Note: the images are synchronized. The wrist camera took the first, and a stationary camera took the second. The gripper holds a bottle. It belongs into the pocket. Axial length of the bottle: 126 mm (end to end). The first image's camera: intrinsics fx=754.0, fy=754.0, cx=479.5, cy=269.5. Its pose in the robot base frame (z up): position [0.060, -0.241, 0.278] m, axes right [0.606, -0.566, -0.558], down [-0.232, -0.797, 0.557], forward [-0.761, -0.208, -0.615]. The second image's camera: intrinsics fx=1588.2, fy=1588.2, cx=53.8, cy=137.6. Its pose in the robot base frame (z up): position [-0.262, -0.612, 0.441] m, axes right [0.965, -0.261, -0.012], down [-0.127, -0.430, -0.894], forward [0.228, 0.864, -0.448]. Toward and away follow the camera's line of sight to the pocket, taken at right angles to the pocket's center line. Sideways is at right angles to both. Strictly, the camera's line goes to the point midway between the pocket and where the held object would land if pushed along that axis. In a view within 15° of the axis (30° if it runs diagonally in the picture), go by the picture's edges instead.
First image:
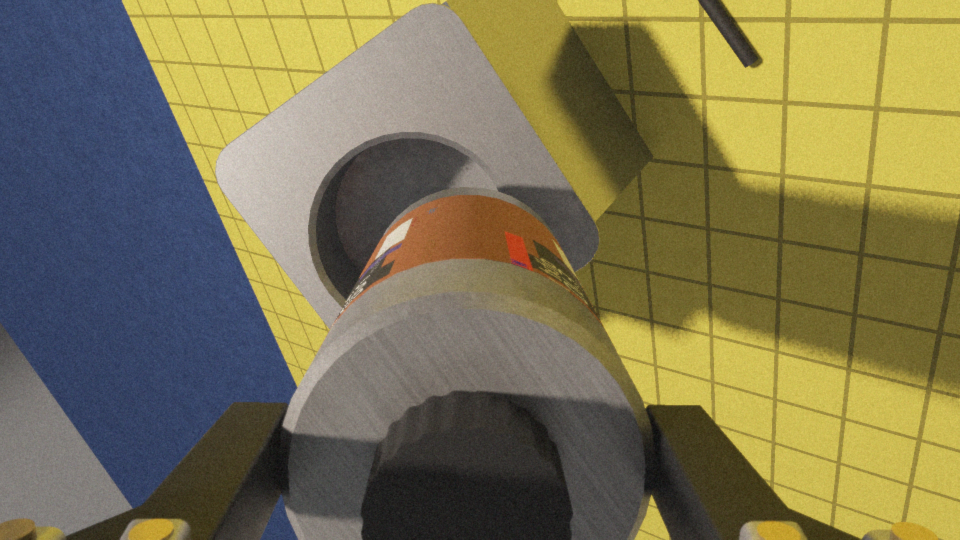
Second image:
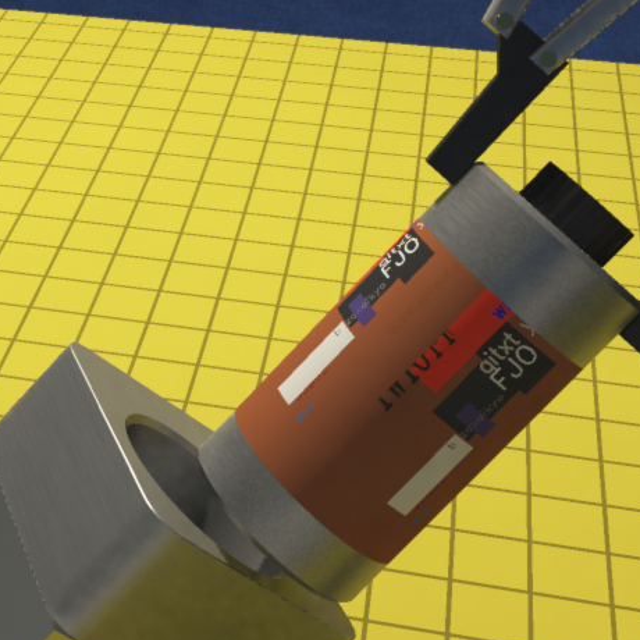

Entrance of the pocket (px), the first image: (412, 236)
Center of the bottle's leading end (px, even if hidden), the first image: (468, 283)
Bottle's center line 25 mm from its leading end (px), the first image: (468, 307)
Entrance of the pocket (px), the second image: (207, 493)
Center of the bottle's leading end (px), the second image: (271, 525)
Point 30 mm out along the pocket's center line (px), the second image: (277, 420)
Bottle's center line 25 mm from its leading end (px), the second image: (332, 463)
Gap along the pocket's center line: 9 mm
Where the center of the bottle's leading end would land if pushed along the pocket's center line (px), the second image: (249, 548)
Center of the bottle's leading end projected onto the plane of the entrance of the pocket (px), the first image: (468, 275)
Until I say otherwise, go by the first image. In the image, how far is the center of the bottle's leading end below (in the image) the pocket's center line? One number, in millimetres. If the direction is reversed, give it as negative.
12
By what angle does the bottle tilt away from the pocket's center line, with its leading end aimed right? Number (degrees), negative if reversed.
0
